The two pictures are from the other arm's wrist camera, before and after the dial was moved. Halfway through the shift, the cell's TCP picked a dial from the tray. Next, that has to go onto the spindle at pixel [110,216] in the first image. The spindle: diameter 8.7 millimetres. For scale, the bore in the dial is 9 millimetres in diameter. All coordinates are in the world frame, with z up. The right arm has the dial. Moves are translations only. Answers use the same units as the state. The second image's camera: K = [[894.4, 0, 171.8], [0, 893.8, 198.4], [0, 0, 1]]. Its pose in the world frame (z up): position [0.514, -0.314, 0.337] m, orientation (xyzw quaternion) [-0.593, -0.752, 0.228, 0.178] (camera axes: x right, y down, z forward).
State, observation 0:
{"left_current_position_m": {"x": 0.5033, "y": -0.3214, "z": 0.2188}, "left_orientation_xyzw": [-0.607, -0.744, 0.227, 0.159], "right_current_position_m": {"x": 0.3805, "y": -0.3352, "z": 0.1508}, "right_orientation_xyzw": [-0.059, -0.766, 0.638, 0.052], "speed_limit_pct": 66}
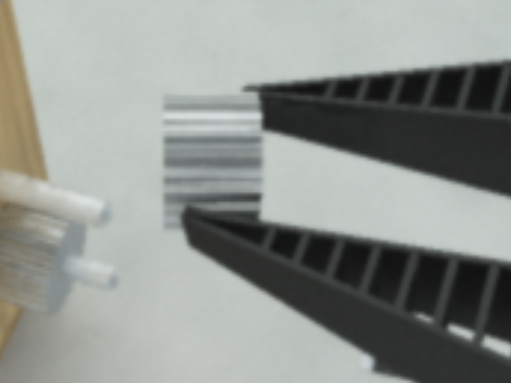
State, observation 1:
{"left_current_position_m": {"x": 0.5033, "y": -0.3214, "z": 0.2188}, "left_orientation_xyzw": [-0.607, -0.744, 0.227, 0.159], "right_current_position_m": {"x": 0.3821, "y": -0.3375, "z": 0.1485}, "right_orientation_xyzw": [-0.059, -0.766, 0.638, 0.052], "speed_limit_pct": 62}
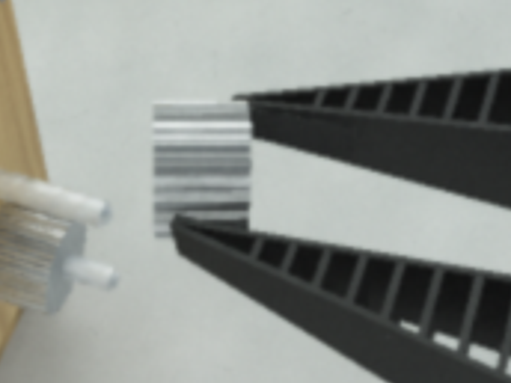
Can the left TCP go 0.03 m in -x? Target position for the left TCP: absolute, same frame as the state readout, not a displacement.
{"x": 0.4733, "y": -0.3214, "z": 0.2188}
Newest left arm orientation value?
[-0.607, -0.744, 0.227, 0.159]
